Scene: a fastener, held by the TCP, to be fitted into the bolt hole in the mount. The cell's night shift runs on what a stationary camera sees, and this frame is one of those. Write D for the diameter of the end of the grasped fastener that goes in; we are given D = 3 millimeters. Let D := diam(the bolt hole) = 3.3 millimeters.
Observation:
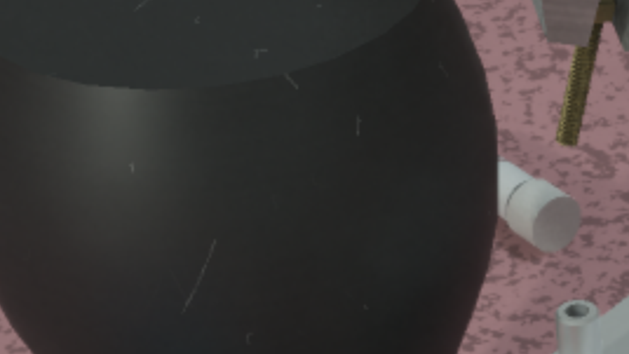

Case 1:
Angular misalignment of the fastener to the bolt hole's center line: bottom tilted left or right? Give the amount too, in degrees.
Left, 14 deg
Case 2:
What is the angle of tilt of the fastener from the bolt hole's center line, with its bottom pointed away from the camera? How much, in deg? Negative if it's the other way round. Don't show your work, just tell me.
-1
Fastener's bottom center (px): x=566, y=141
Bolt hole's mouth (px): x=577, y=310
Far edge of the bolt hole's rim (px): x=576, y=304
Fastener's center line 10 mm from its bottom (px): x=581, y=70
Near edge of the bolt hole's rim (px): x=577, y=317
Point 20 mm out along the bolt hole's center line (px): x=568, y=180
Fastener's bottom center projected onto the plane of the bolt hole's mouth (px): x=577, y=312
